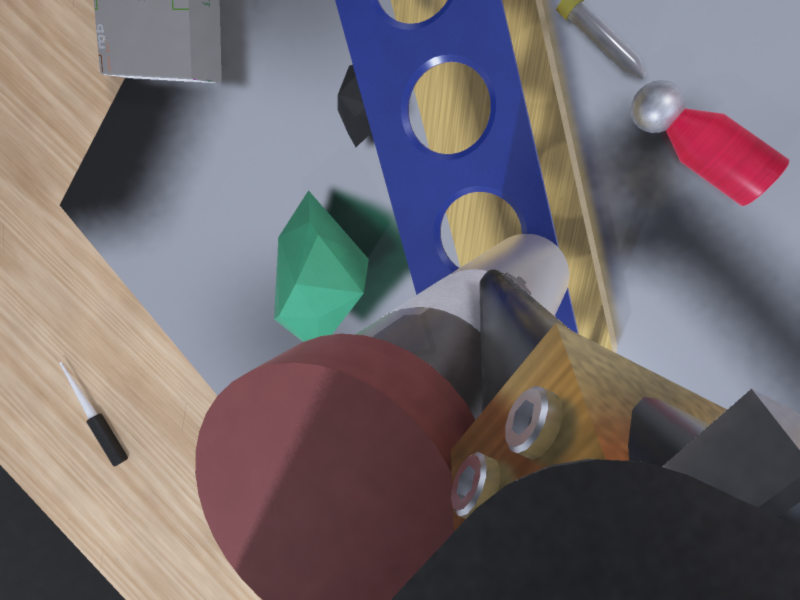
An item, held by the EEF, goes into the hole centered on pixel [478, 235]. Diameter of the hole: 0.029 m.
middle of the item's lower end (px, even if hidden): [526, 274]

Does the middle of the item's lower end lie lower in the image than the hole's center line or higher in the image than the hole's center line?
lower

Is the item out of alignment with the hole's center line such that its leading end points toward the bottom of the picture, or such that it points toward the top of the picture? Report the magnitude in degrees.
down, 2°

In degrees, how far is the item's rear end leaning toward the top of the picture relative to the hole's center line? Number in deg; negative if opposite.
2
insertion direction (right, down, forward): [0.39, -0.26, 0.88]

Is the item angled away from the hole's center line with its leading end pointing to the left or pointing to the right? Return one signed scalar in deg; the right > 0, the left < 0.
-1

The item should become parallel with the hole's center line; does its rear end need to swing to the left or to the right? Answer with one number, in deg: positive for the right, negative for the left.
-1
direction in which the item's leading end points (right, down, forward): [0.37, -0.22, 0.90]
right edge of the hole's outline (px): [521, 237]

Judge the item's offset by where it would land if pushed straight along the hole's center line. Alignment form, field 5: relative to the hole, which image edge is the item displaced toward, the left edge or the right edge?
Right edge

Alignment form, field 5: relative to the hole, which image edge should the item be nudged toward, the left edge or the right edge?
Left edge
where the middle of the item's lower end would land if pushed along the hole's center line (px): [526, 274]
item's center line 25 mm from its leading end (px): [512, 290]
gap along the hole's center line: 0.7 mm
